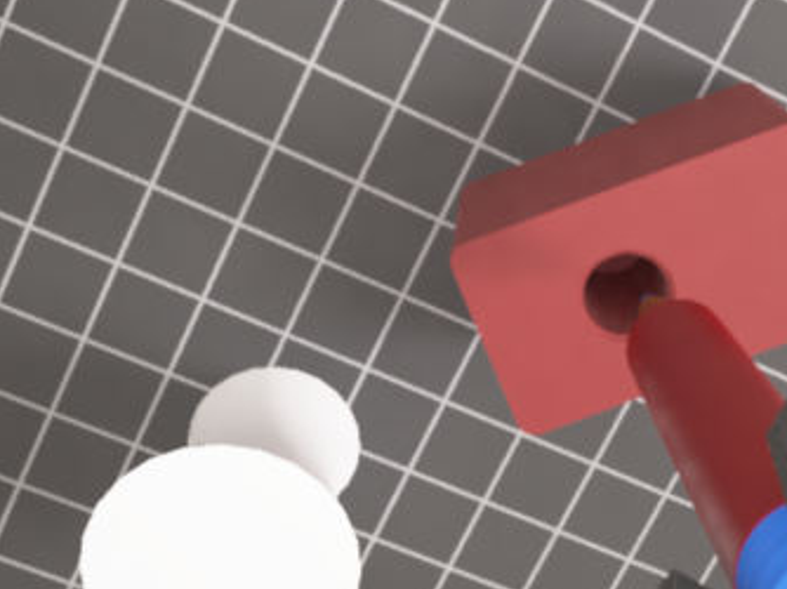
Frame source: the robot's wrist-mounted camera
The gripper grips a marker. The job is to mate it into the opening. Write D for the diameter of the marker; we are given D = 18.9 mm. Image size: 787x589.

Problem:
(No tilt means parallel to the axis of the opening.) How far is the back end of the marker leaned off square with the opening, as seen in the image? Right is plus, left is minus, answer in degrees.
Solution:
4.2°
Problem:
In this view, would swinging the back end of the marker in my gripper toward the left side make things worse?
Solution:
No
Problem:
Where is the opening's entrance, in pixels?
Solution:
(626, 296)
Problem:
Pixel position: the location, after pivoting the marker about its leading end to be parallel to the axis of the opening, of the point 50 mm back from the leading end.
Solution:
(680, 402)
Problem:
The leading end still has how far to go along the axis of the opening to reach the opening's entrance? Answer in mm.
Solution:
16 mm
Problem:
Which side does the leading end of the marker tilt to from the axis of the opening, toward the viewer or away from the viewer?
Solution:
away
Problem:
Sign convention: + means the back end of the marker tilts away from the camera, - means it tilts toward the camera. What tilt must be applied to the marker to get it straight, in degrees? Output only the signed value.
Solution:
+3.6
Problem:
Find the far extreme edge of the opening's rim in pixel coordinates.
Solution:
(638, 335)
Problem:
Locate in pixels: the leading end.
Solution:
(645, 298)
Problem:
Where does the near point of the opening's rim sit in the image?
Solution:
(614, 257)
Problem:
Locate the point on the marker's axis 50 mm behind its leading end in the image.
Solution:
(696, 379)
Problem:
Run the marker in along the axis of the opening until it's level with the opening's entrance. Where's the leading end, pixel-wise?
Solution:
(637, 273)
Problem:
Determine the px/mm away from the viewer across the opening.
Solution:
4.1
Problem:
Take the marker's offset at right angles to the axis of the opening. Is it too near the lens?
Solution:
Yes
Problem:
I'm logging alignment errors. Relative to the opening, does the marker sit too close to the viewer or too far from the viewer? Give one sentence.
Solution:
It sits too close to the viewer.
